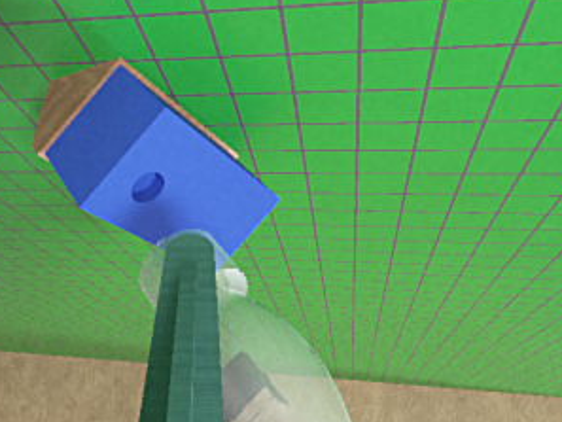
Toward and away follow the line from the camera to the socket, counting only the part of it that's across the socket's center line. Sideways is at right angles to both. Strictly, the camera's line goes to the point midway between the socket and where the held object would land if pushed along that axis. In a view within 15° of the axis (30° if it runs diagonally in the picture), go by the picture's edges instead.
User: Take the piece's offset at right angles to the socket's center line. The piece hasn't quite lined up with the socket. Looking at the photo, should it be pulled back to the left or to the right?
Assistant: It should be pulled back to the right.

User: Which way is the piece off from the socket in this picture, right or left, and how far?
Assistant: Left, 6 mm

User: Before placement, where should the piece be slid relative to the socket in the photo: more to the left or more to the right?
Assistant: It should be slid more to the right.

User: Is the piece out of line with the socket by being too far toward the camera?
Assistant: Yes
